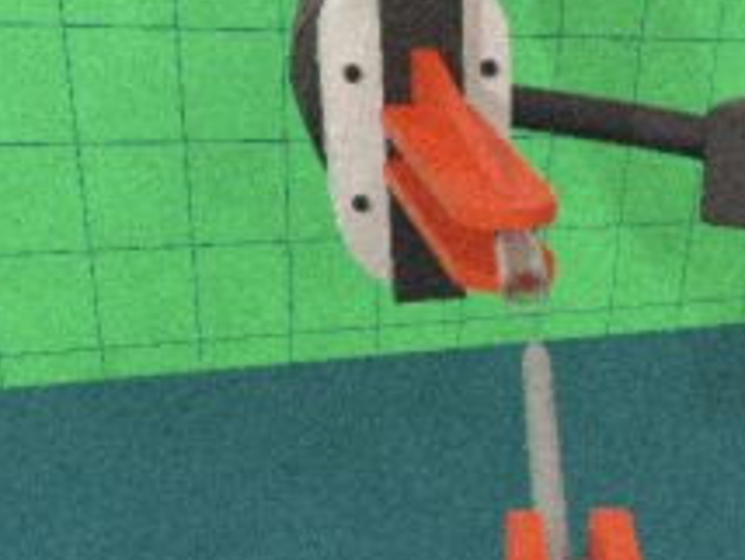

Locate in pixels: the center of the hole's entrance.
[525, 290]
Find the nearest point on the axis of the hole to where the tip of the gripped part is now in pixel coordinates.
[531, 324]
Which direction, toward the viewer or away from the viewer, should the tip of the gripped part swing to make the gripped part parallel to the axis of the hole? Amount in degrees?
Away, 7°
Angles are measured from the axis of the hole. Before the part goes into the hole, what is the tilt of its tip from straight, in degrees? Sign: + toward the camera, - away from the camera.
+7°
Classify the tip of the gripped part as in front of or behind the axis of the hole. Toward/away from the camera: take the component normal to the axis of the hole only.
Behind
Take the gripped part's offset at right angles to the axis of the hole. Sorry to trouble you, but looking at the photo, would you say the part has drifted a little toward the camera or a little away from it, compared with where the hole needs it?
away
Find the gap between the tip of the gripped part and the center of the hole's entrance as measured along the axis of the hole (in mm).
15.7 mm
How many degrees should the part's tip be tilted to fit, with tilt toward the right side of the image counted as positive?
-3°
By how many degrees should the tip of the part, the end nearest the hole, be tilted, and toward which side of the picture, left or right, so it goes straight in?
3° to the left
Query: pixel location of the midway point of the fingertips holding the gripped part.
[560, 542]
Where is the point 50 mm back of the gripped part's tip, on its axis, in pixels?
[550, 521]
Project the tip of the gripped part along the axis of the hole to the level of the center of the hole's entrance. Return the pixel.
[527, 303]
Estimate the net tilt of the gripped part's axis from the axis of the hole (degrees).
8°
